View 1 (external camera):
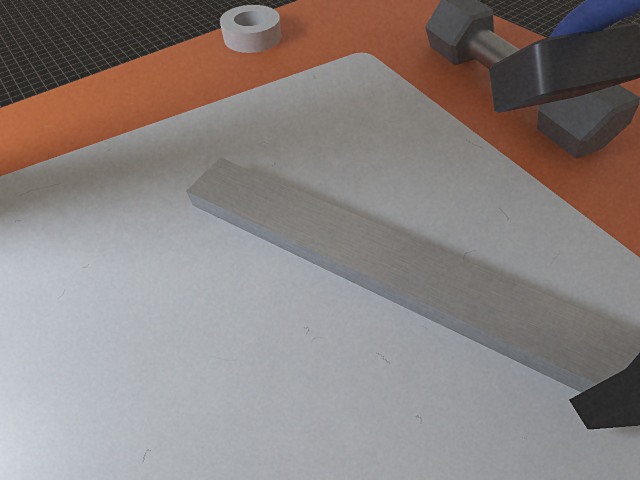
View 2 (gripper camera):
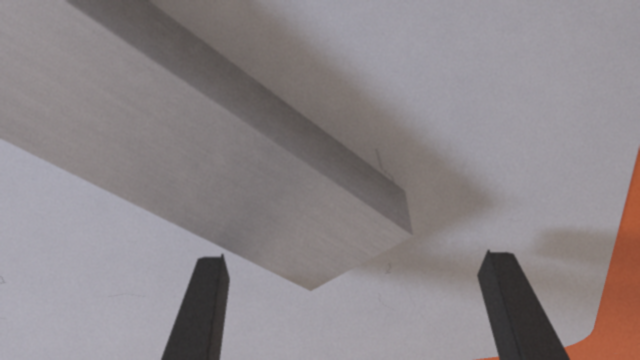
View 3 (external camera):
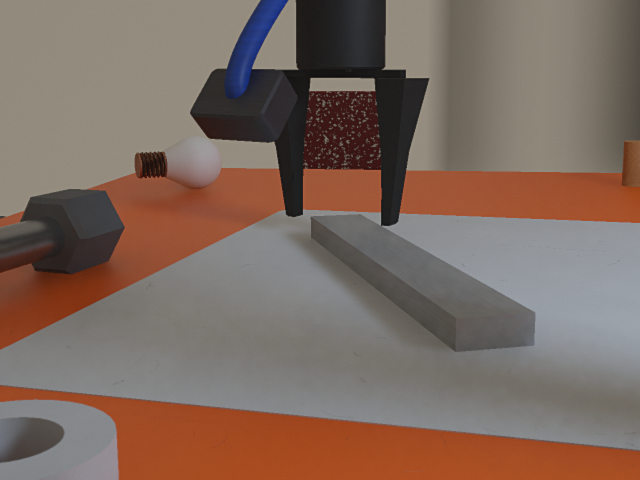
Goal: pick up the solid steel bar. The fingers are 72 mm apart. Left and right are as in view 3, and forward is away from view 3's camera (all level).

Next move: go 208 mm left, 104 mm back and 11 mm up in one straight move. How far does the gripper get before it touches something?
About 9 mm
